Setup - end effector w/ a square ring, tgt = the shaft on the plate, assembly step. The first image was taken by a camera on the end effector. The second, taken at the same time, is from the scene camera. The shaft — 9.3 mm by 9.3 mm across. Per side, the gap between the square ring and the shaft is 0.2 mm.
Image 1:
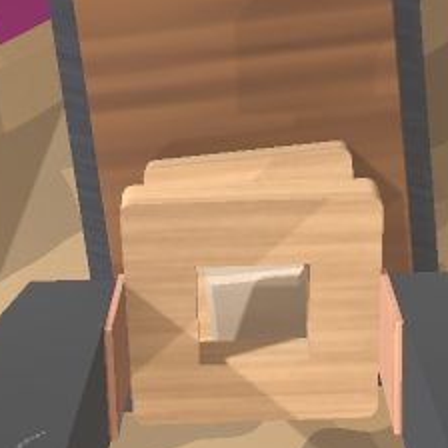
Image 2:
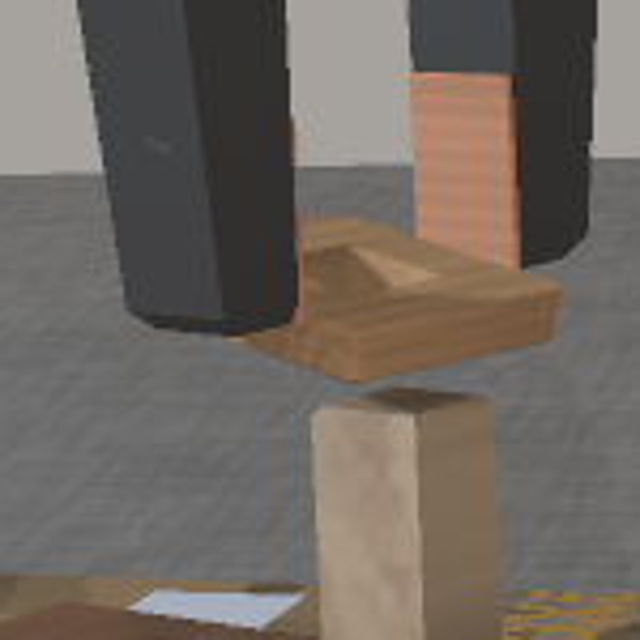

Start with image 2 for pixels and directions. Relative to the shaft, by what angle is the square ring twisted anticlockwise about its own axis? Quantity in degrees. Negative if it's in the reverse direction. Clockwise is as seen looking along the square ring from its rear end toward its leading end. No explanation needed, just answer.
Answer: -5
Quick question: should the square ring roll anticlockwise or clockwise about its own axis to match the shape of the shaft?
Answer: anticlockwise
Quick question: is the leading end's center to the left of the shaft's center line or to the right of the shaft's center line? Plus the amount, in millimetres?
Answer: 3.8 mm left
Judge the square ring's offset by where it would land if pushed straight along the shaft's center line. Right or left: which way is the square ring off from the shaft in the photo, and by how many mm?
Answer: Left, 3.8 mm
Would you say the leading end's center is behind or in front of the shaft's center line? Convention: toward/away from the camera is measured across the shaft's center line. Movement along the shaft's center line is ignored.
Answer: behind
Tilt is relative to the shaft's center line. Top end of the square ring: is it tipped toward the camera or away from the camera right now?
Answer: toward
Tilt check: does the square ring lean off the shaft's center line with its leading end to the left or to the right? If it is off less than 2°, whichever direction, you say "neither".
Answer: left
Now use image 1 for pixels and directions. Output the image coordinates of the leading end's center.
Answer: (252, 292)
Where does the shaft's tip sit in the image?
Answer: (259, 321)
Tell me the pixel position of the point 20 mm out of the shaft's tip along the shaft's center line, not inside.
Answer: (262, 406)
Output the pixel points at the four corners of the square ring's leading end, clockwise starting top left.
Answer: (121, 184), (377, 176), (372, 392), (135, 400)
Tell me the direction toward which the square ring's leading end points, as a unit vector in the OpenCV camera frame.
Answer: [-0.03, -0.47, 0.88]
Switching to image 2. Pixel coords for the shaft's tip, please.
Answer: (402, 400)
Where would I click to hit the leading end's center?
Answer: (345, 323)
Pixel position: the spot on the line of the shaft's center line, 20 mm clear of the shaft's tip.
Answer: (390, 123)
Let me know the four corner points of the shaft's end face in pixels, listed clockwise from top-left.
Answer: (323, 406), (391, 386), (481, 394), (413, 415)
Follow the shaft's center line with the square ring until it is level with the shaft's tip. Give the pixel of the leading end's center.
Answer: (348, 396)
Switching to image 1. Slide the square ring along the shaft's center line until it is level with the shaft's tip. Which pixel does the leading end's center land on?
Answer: (251, 274)
